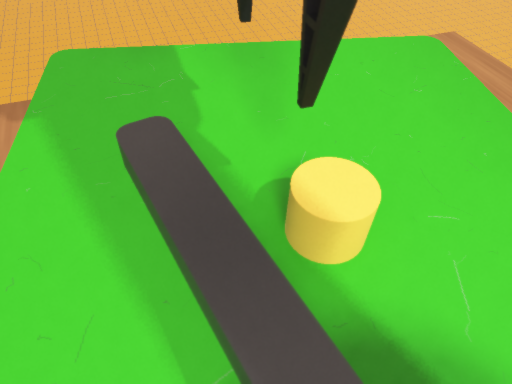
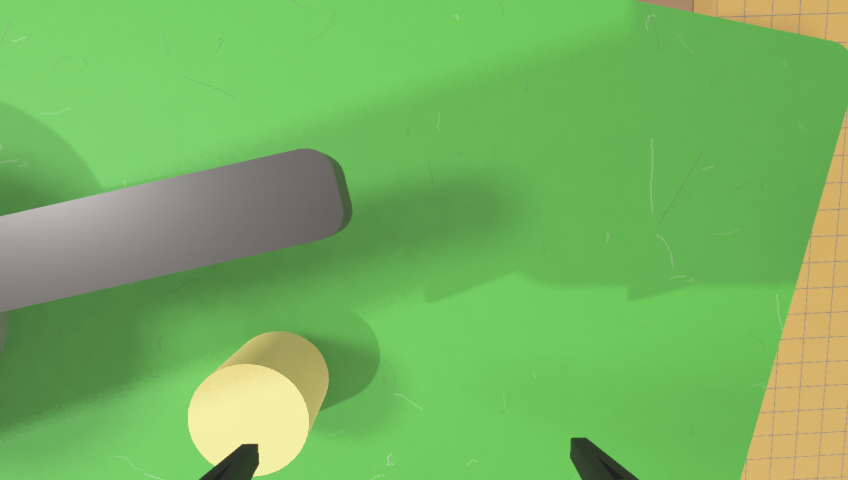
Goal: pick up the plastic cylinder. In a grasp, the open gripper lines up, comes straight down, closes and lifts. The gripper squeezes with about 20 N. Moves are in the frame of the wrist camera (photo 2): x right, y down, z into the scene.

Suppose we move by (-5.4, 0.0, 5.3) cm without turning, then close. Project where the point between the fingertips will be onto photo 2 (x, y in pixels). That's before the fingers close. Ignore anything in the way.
(271, 374)

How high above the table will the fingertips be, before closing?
0.9 cm

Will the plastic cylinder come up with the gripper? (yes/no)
yes
